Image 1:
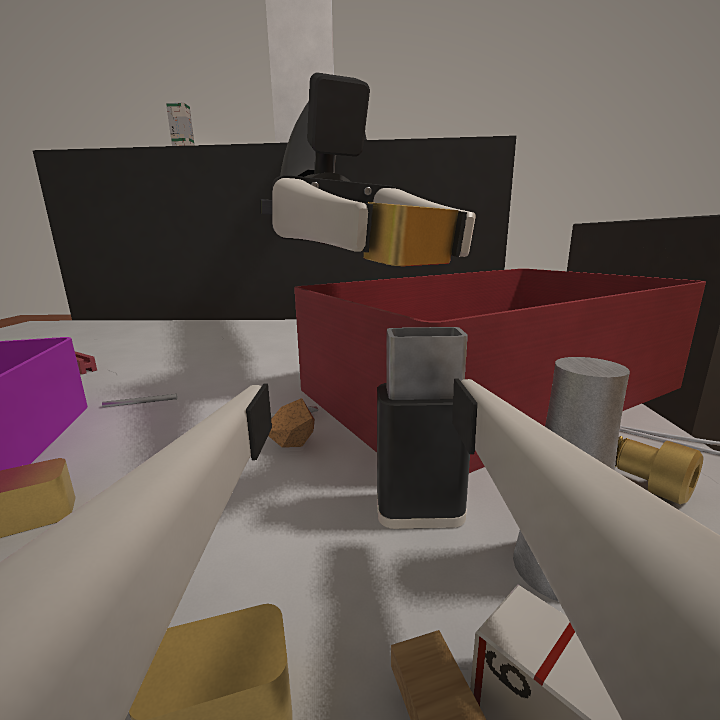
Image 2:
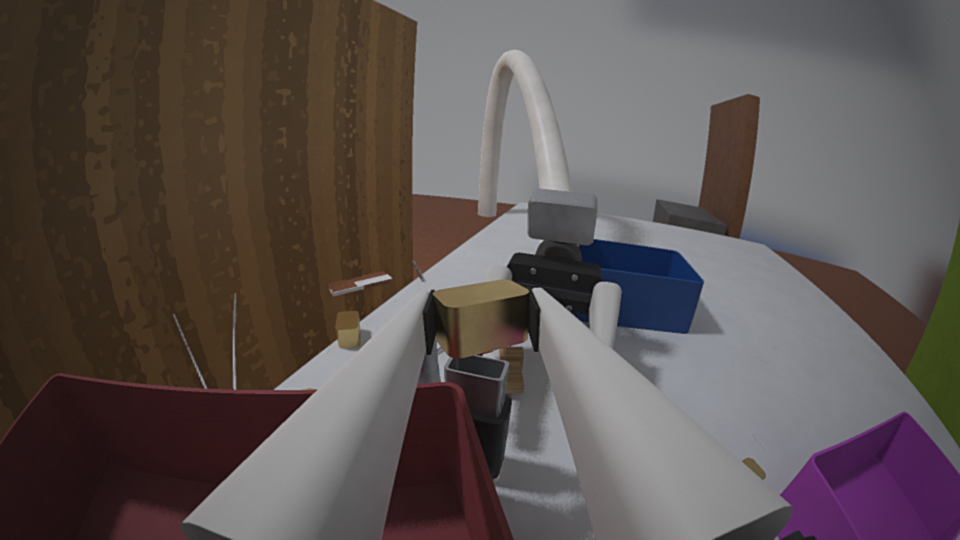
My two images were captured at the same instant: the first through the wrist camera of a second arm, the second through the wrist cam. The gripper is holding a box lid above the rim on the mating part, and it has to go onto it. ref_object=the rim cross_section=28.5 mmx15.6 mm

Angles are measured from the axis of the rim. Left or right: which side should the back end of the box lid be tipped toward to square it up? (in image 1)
Left
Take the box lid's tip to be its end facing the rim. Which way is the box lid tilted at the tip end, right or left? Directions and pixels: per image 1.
Left
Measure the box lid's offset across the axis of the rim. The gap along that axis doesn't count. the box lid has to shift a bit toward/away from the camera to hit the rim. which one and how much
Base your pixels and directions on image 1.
toward, 14.3 mm
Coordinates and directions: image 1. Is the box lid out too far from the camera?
Yes
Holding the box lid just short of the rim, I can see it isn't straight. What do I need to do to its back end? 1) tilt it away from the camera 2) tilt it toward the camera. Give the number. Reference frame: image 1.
1
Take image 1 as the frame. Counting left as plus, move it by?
-7.7 mm
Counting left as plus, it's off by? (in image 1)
7.7 mm
